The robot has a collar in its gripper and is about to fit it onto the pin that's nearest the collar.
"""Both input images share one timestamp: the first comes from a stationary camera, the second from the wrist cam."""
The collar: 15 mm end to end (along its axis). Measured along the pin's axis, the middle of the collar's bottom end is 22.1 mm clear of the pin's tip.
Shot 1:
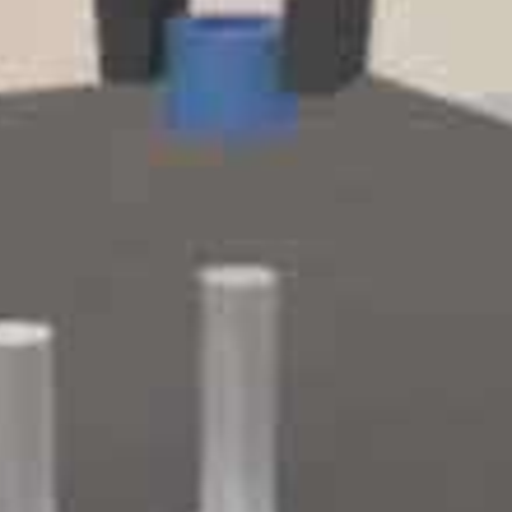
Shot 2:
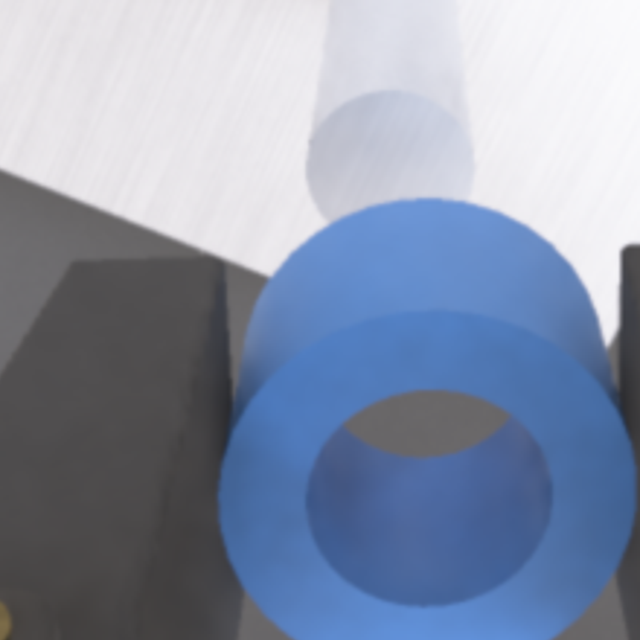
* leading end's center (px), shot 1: (233, 122)
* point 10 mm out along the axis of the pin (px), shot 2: (389, 227)
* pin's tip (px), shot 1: (239, 275)
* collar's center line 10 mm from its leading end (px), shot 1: (233, 54)
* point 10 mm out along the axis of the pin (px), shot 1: (239, 209)
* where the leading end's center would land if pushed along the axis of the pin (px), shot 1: (233, 270)
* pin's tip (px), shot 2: (390, 170)
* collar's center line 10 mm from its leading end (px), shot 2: (428, 453)
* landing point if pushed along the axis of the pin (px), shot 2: (421, 213)
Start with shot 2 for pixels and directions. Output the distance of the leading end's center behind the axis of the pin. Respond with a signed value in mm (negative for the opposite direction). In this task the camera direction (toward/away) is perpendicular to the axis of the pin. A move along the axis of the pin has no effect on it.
3
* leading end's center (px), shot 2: (425, 363)
